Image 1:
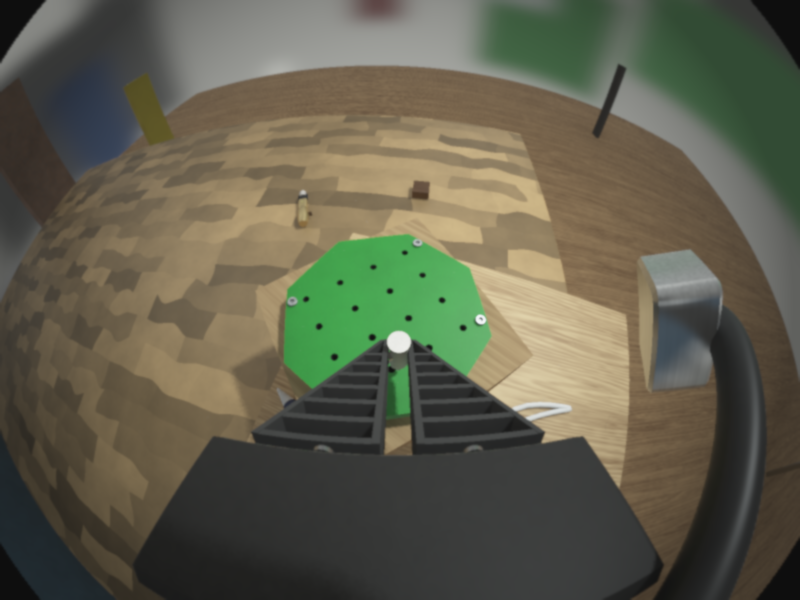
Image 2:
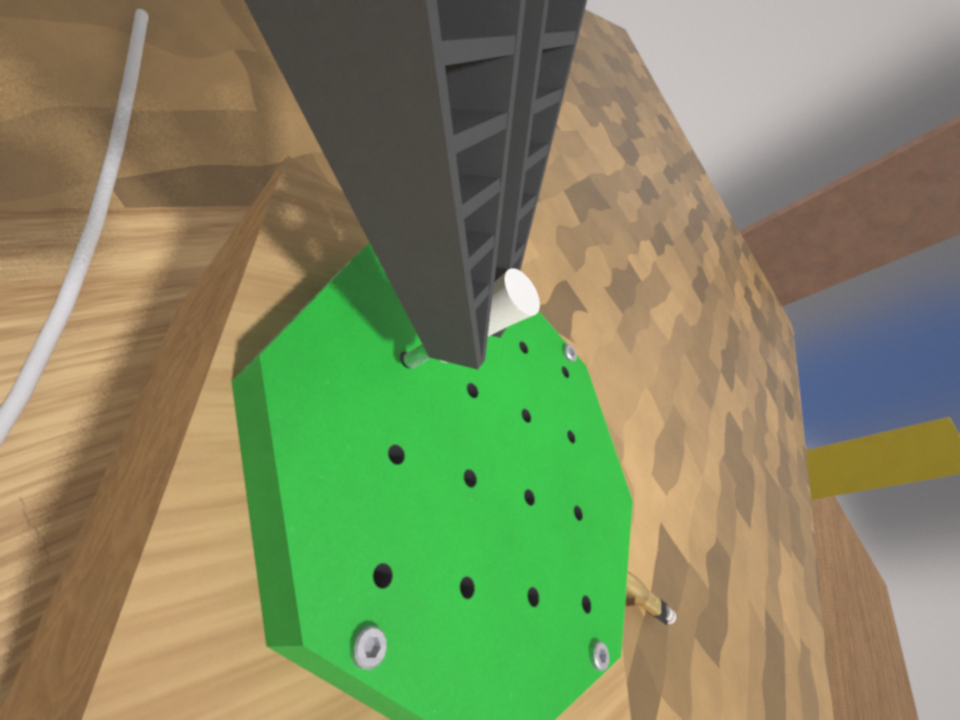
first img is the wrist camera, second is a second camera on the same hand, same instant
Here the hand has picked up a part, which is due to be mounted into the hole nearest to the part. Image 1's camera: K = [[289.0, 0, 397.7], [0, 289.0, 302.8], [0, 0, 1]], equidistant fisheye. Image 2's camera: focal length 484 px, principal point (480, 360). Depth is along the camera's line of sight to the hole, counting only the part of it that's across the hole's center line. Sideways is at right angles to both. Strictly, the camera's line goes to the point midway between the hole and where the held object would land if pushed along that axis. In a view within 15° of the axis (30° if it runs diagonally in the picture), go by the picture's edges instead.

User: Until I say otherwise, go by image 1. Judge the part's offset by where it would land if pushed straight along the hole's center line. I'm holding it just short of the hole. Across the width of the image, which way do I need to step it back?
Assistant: To the left.

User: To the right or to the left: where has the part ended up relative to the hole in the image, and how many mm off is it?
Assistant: To the right, 3.5 mm

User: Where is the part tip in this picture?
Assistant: (398, 367)

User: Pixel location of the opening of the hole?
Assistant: (391, 369)

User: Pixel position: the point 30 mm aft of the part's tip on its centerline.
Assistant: (398, 345)

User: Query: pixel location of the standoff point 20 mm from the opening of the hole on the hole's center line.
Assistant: (391, 356)

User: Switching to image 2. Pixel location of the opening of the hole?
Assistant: (407, 359)

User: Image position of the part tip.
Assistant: (410, 360)

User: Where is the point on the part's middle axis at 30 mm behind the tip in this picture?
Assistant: (505, 302)

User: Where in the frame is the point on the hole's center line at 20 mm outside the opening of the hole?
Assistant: (463, 325)

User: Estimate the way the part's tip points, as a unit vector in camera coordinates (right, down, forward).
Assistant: [-0.69, 0.37, 0.62]

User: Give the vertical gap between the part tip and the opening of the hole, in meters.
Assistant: 0.0041 m

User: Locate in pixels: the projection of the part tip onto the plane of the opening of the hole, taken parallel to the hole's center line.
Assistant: (399, 367)

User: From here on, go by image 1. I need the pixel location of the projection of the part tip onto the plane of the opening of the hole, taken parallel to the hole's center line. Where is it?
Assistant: (398, 369)

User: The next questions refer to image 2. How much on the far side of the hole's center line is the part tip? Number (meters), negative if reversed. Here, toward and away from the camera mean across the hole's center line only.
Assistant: -0.0035

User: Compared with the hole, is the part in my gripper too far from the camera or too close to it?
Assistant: It's too close to the camera.
